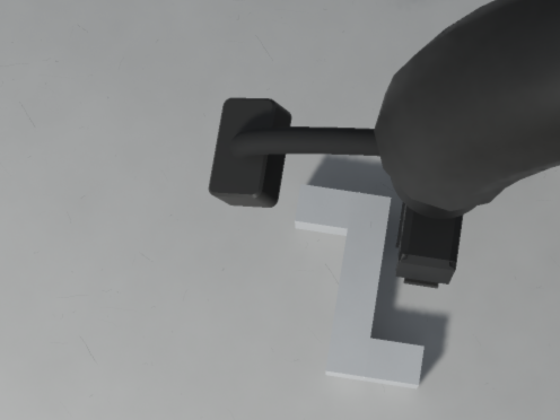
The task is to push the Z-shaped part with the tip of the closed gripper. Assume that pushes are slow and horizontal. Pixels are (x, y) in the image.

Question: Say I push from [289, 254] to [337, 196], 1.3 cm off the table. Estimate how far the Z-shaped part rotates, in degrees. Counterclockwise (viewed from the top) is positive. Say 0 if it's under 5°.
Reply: -20
